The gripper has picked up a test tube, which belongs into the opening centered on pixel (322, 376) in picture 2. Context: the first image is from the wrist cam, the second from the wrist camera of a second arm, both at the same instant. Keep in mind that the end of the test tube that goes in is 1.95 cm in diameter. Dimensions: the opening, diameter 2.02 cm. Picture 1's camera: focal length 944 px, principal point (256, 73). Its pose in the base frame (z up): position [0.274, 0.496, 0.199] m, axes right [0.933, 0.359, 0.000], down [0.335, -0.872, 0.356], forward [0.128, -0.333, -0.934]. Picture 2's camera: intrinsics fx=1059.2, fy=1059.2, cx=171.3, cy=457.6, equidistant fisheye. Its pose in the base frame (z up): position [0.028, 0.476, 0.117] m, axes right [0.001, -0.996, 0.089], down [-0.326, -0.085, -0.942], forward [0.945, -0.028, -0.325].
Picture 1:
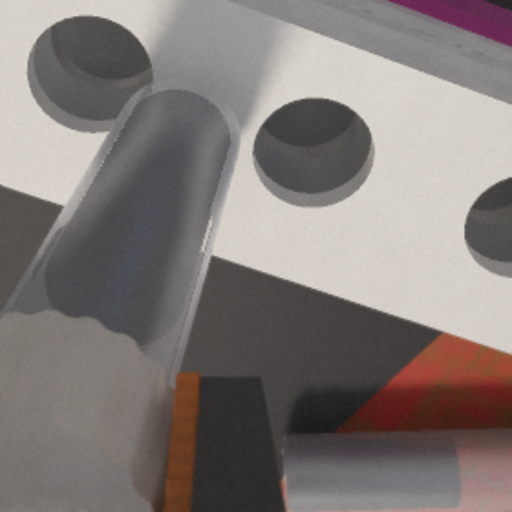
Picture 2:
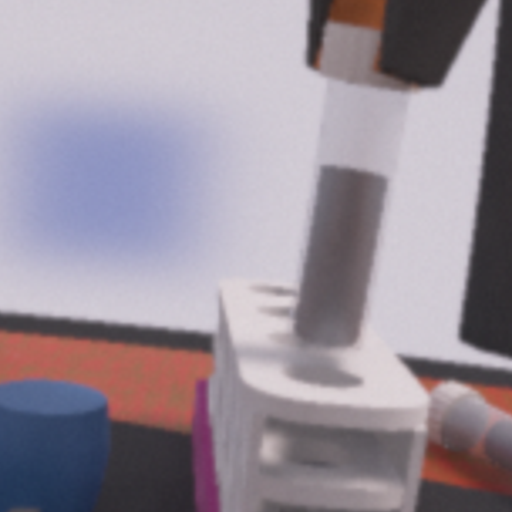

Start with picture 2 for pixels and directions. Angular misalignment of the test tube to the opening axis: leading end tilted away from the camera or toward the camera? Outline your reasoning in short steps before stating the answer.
If it were straight, the test tube would be seen about 78° from end-on
It's seen about 73° from end-on
Its tail end leans 78 - 73 = 5° toward the camera, so its leading end points away from the camera
Answer: Away

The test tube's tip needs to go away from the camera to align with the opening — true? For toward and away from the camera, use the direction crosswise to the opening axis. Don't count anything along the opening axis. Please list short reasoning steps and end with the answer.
Picture 2: leading end at (324, 341), opening at (322, 376)
Picture 1: leading end at (180, 134), opening at (90, 75)
Let g be the gap along the axis, d the offset away from picture 2's camera, and s the offset to the right in picture 2
s ≈ -0.6 mm
In picture 2 it looks 8.8 mm out along the axis: 0.97 g + 0.24 d = 8.8
In picture 1 it looks 16.6 mm across the axis (right is positive): 1.0 d - 0.08 s = 16.6
Solving: g = 5.0 mm, d = 16.6 mm
Answer: No

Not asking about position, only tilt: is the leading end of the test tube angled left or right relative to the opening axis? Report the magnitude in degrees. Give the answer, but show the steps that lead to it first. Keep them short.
Leading end at (324, 341)
50 mm back along its center line: (359, 144)
If it were straight, that would be at (348, 141)
The difference has a component of 11.0 px right
At about 4.18 px/mm, that's 11.0 / 4.18 = 2.6 mm
Its tail end leans asin(2.6 / 50) = 3° that way, so its leading end points left
Answer: Left, 3°

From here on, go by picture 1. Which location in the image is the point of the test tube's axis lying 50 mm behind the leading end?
(98, 325)

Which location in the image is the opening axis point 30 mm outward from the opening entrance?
(52, 158)

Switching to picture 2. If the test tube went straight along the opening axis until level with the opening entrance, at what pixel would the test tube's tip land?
(322, 360)

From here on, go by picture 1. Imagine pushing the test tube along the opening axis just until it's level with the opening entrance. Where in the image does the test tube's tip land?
(182, 121)

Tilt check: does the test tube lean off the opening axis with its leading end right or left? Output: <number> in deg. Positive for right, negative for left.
6
